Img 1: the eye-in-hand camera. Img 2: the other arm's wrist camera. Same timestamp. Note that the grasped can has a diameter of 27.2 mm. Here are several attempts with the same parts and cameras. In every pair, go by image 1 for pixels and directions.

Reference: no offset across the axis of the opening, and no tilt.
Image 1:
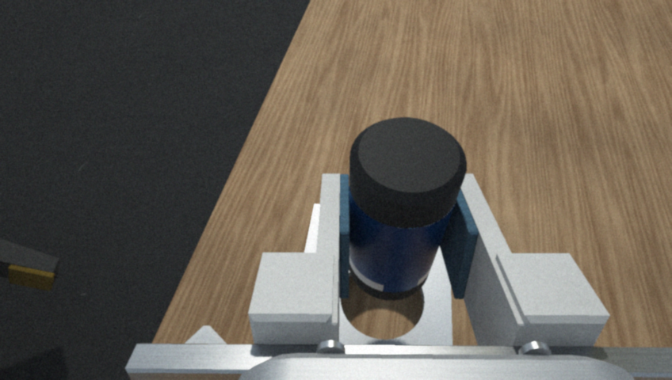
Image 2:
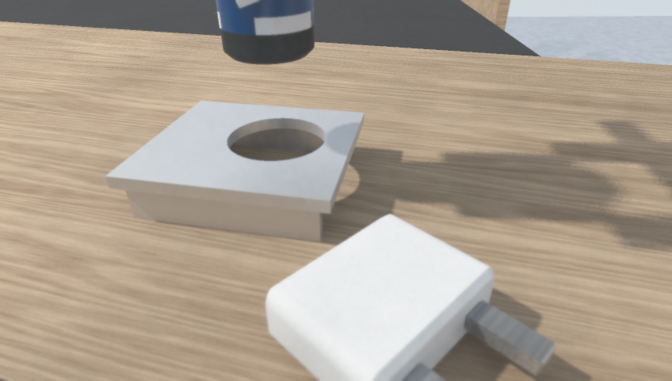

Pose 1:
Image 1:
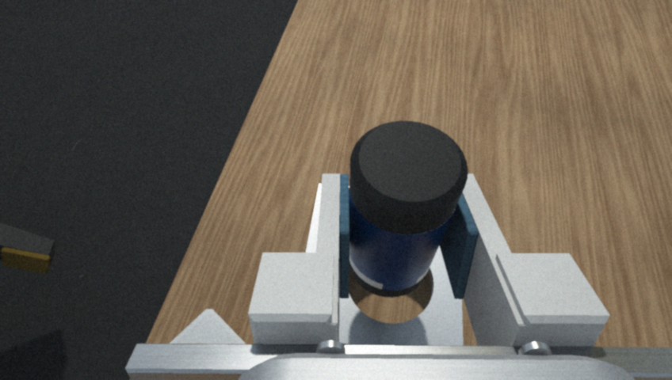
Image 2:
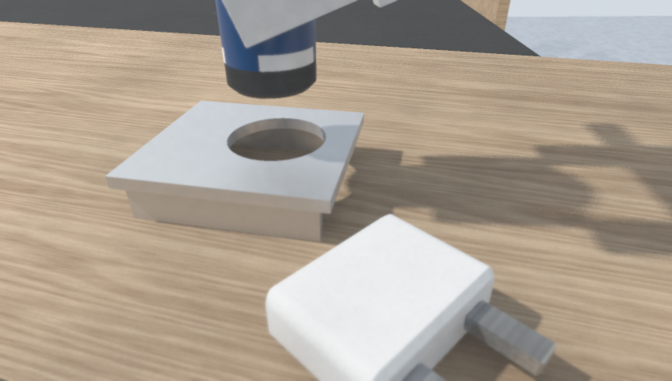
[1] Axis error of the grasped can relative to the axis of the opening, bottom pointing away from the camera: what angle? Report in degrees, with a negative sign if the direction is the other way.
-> 0.2
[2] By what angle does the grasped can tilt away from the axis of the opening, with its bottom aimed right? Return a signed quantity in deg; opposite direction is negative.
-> -0.1

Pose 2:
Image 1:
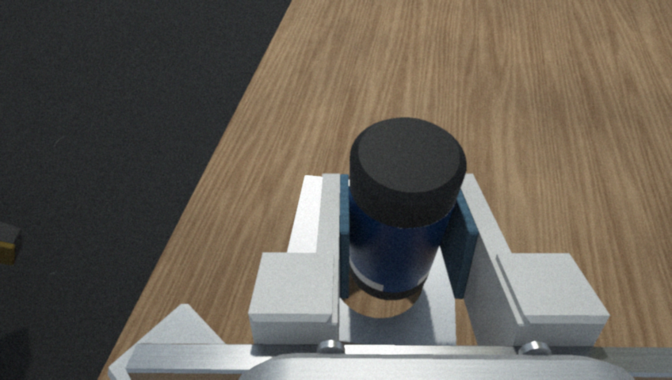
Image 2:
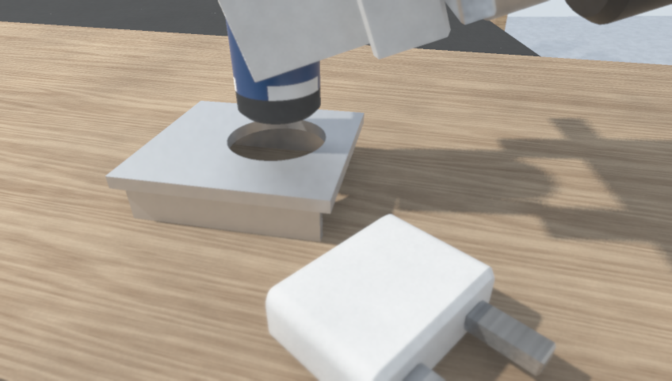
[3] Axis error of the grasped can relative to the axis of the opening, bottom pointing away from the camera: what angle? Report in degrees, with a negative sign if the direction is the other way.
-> 0.0
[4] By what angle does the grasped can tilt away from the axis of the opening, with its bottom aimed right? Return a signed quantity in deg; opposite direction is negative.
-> 0.0

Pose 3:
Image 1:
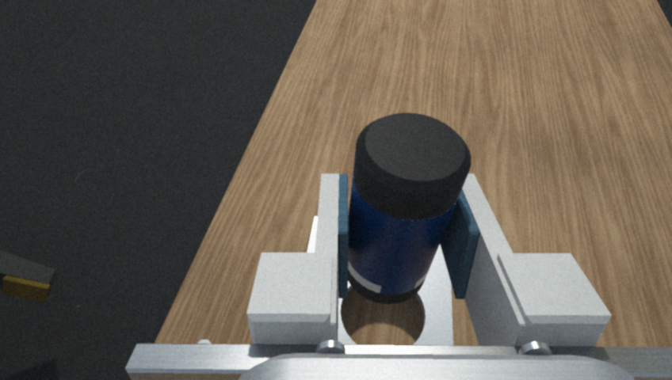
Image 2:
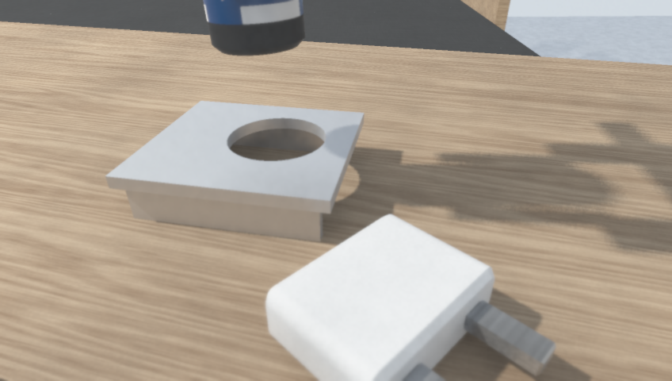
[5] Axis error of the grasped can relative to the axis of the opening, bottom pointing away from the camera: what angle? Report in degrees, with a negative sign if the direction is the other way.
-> -3.2
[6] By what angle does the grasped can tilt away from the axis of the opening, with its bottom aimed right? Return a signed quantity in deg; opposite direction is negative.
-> -1.3

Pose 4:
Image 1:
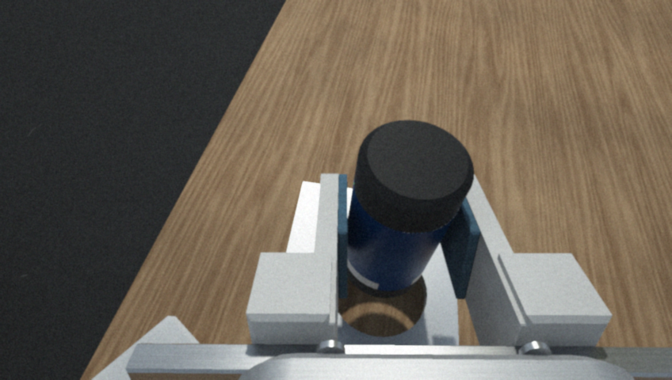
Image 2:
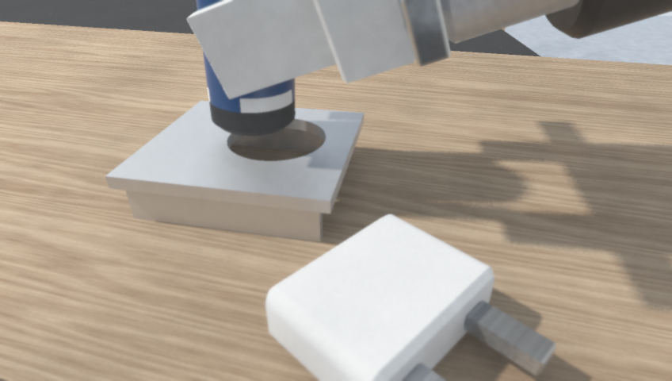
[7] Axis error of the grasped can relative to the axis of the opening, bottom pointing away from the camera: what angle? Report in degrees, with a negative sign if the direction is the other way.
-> 2.2
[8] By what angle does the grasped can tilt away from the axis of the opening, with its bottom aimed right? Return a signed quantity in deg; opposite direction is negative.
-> -0.8
